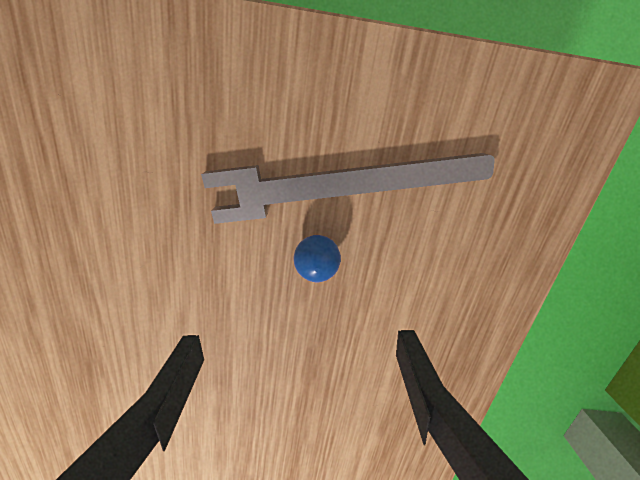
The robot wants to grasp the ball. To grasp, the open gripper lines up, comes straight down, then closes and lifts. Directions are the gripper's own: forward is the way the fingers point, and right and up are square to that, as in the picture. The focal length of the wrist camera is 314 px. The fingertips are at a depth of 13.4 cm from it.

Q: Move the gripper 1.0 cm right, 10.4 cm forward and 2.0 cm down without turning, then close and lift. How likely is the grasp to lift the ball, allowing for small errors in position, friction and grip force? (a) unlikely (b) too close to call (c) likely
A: c

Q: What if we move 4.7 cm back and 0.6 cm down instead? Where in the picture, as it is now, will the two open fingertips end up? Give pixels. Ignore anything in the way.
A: (151, 478) and (432, 472)

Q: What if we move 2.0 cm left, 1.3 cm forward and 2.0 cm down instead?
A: (177, 360) and (347, 356)

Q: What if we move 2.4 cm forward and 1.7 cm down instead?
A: (222, 339) and (383, 335)

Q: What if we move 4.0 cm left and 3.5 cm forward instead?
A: (147, 301) and (304, 297)

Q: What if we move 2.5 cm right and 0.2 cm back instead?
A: (259, 349) and (456, 344)

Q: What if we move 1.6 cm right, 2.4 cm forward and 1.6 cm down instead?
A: (253, 337) and (414, 333)

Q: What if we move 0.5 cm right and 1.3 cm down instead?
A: (218, 370) and (406, 366)
